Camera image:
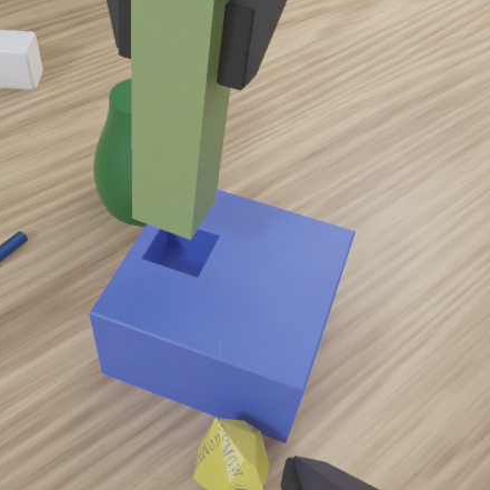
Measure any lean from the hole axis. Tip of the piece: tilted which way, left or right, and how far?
3° to the left
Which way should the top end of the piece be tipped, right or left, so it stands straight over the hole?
It should be tipped left.
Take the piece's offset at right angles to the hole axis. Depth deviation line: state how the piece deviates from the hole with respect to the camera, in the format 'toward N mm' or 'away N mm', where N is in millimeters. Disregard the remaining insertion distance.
toward 5.5 mm
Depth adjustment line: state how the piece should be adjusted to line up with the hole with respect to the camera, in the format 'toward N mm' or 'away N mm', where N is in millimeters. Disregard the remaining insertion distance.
away 5.5 mm
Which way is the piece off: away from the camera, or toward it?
toward
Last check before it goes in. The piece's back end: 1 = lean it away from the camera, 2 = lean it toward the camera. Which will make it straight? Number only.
2
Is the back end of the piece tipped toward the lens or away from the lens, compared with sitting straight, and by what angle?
Away from the lens, 3°
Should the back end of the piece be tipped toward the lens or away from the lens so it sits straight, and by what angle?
Toward the lens, 3°
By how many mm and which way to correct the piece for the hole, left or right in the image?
2.3 mm right
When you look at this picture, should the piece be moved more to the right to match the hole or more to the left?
right
